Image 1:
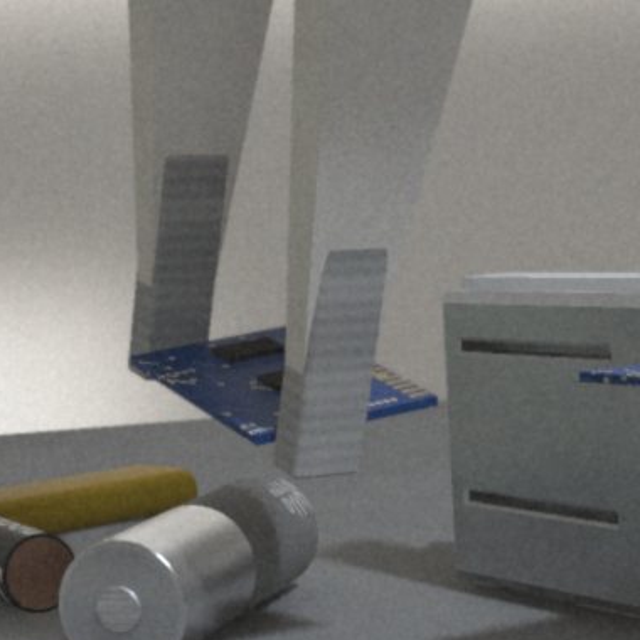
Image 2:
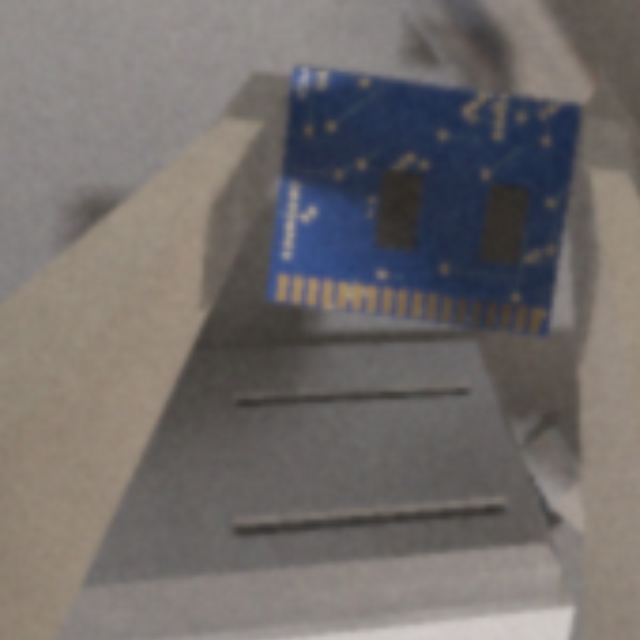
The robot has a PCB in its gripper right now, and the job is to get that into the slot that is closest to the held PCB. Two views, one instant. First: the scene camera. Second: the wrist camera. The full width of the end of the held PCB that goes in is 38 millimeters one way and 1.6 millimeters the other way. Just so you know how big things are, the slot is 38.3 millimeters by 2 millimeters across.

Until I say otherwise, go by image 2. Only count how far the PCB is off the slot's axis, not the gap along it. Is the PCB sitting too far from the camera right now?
No
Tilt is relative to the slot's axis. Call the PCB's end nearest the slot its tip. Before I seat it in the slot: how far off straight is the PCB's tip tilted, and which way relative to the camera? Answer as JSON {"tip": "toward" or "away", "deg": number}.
{"tip": "toward", "deg": 5}
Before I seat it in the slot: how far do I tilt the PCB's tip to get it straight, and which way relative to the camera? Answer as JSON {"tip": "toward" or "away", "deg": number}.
{"tip": "away", "deg": 5}
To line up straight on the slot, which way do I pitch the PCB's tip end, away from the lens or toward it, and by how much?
Away from the lens, 5°
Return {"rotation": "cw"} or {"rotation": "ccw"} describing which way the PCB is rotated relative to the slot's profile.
{"rotation": "cw"}
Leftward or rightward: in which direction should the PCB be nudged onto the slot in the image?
Leftward
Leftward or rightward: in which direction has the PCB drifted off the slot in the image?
Rightward
